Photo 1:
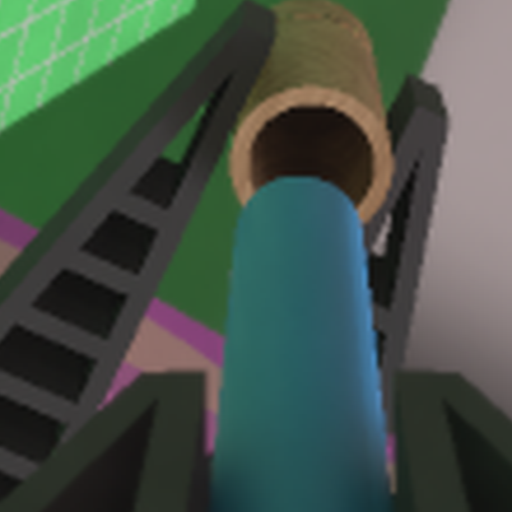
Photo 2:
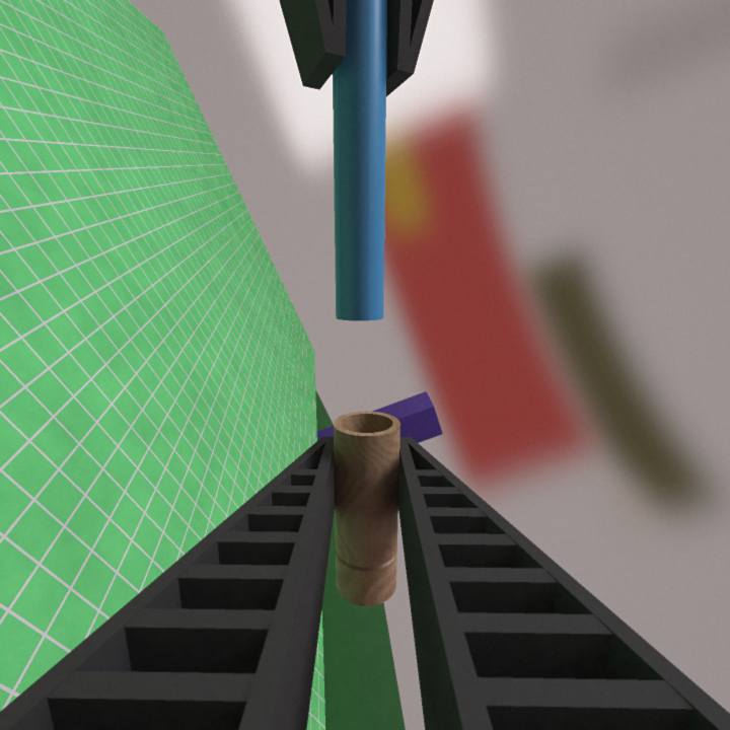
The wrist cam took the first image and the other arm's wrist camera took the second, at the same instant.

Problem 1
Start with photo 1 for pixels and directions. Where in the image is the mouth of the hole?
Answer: (311, 165)

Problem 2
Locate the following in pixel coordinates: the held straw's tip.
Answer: (298, 236)

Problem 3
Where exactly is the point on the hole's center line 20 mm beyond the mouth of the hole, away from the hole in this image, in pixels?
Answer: (313, 237)

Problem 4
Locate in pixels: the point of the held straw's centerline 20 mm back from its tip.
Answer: (299, 334)

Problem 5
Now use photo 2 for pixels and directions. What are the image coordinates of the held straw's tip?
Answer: (359, 318)

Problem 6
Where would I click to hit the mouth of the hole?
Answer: (366, 422)

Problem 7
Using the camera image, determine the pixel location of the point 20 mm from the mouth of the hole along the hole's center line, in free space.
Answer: (367, 332)

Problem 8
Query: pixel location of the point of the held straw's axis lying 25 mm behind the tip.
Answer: (359, 189)

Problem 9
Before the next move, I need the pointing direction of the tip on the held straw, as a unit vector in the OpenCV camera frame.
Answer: [0.00, 0.98, 0.22]

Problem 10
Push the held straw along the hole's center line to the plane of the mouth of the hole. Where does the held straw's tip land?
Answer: (359, 421)

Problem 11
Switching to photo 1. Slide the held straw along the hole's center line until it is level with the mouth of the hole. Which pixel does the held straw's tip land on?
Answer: (298, 153)
